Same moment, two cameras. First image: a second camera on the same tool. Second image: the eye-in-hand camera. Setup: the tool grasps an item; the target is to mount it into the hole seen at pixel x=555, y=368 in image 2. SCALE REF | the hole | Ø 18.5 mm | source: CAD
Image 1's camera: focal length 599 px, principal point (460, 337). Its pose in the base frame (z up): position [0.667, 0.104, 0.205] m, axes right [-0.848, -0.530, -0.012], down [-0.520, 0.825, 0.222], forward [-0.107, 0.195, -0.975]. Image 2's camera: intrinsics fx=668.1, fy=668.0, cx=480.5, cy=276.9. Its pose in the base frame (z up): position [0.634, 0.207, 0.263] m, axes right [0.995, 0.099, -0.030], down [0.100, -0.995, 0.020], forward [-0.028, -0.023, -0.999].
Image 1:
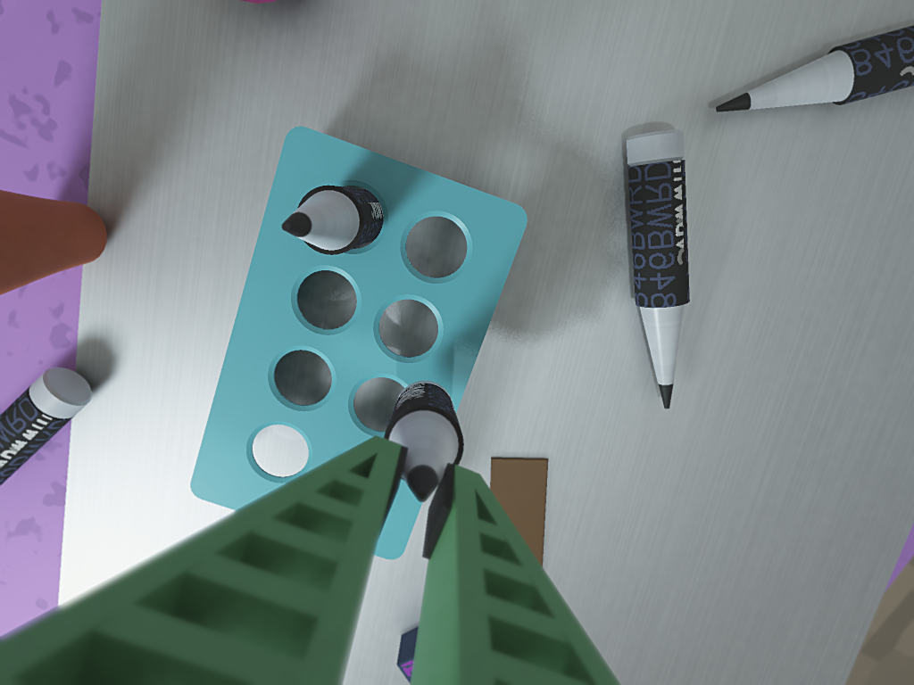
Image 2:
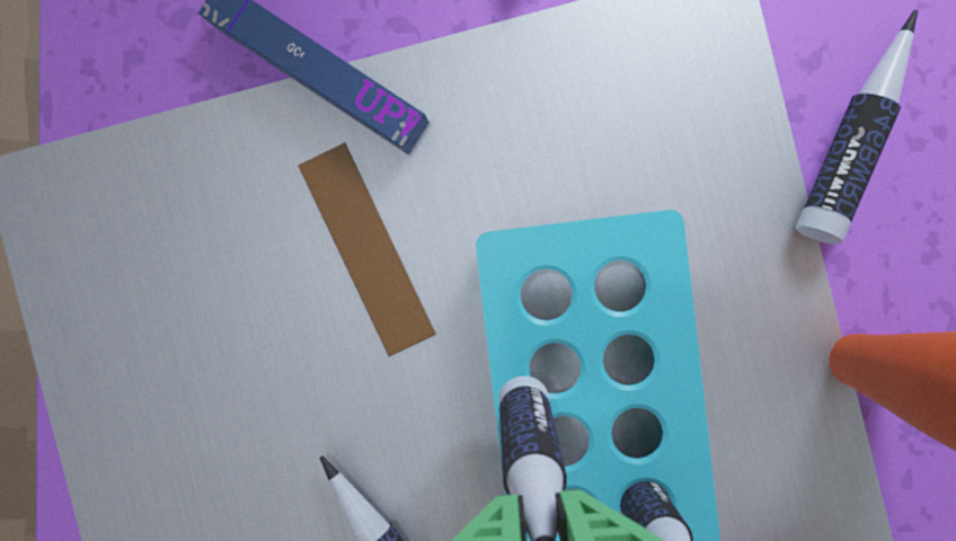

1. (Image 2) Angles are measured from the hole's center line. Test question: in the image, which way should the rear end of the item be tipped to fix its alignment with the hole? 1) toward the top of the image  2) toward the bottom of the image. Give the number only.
1
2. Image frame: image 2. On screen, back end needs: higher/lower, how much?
Higher, 12°
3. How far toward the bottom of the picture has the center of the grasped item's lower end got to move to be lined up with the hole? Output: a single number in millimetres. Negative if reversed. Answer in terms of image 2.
-9
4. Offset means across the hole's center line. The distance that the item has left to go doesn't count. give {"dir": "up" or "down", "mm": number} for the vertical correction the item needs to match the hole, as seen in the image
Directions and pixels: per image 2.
{"dir": "up", "mm": 9}
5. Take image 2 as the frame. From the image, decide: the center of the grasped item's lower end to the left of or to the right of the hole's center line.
left
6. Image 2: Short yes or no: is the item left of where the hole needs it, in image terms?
Yes
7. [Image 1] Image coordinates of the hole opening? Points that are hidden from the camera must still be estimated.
(381, 405)
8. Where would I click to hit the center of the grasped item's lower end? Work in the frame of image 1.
(424, 408)
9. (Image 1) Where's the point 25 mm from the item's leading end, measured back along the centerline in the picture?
(424, 422)
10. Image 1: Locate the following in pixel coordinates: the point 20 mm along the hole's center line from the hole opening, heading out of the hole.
(372, 429)
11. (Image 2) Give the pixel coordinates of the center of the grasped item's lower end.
(523, 398)
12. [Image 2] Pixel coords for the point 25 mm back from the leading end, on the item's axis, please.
(528, 431)
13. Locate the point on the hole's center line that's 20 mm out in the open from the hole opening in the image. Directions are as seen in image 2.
(559, 378)
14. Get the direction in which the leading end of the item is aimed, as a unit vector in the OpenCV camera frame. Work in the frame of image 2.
[0.00, -0.22, 0.97]
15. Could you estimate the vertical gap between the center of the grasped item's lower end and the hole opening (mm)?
10 mm
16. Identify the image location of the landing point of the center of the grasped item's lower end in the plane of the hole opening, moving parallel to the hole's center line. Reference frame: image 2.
(522, 393)
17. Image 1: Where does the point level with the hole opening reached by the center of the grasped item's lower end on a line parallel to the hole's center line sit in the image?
(426, 397)
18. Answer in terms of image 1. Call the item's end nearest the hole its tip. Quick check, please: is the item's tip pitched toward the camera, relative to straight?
No
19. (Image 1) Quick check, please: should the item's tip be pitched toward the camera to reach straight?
Yes
